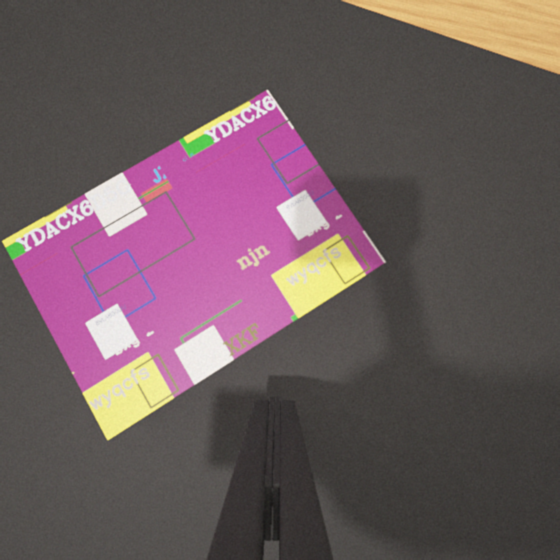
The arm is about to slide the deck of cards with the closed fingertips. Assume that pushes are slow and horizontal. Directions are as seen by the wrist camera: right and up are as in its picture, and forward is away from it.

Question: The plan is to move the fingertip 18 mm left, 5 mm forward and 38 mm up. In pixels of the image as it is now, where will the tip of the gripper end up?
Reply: (220, 299)

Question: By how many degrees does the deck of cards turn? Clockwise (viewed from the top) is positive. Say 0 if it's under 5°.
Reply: 0

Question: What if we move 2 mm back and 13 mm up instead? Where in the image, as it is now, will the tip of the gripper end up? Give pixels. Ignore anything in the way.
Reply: (274, 380)

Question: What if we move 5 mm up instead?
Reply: (274, 403)

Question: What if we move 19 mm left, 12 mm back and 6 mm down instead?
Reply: (205, 458)

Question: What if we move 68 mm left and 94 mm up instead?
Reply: (63, 127)

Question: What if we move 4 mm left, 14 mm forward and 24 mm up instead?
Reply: (264, 336)

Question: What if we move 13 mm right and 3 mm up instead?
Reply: (315, 409)
